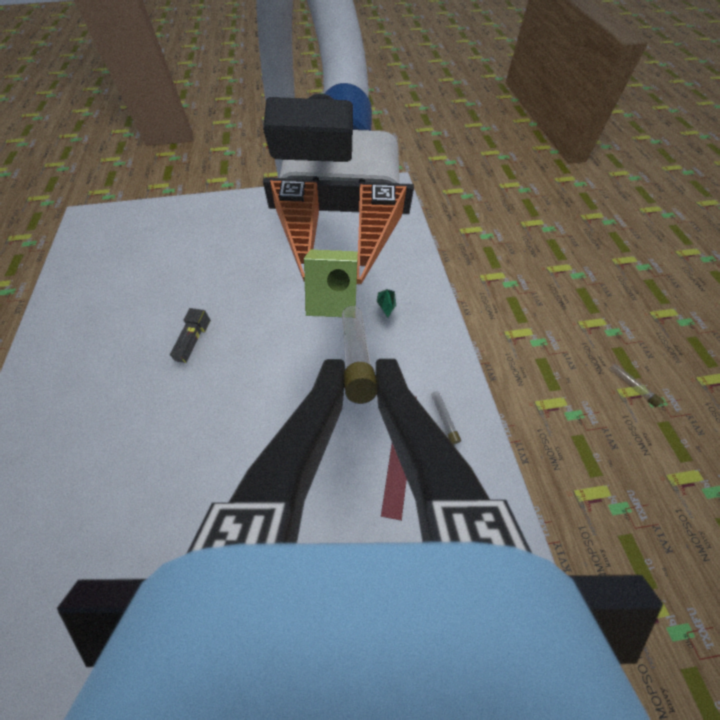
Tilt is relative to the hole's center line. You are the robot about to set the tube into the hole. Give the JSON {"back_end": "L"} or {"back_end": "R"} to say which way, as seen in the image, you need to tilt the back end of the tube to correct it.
{"back_end": "L"}

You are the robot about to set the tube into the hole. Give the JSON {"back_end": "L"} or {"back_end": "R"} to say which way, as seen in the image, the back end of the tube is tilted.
{"back_end": "R"}

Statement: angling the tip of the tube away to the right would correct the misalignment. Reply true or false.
true

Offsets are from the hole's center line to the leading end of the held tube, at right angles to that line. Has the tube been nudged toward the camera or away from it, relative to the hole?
Away from it

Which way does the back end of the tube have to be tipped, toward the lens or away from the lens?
Toward the lens

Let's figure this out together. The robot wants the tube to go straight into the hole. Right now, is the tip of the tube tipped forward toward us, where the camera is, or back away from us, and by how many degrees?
Forward toward us, 8 degrees.

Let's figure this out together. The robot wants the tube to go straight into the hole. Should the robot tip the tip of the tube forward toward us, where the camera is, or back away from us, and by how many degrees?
Back away from us, 8 degrees.

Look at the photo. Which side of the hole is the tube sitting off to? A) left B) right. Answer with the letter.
B

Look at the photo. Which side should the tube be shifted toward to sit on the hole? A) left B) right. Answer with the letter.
A
